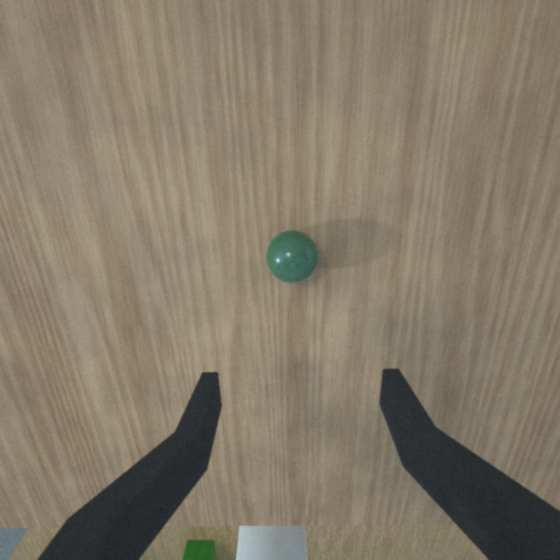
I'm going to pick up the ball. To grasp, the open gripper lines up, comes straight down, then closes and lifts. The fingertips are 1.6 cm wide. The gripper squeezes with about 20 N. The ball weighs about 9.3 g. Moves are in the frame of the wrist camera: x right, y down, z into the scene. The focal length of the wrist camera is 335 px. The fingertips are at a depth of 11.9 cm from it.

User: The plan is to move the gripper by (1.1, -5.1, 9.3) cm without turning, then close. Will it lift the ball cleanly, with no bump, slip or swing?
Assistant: Yes
